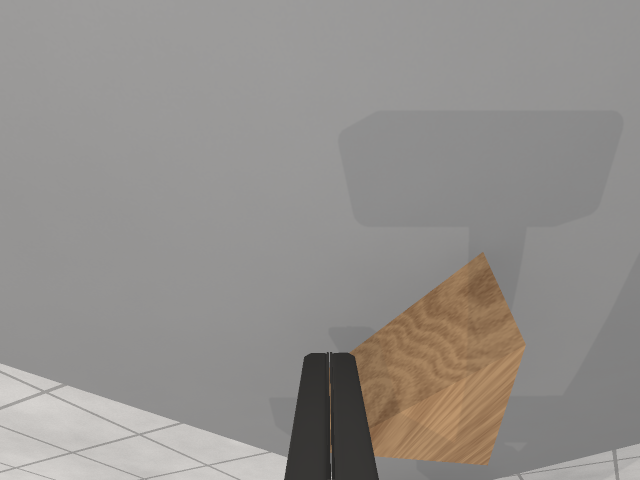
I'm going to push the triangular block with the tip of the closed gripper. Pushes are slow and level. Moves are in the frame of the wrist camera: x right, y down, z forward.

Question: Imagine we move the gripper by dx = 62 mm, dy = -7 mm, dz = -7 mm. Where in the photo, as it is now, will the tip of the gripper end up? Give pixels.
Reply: (548, 339)

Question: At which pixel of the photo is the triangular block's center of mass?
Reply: (427, 385)

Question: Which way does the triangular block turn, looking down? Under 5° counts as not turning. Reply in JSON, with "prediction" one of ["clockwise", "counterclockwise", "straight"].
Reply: {"prediction": "clockwise"}

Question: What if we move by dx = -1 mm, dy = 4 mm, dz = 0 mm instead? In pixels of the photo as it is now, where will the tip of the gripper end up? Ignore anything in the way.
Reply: (327, 368)

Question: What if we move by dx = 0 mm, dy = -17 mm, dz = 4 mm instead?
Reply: (329, 297)
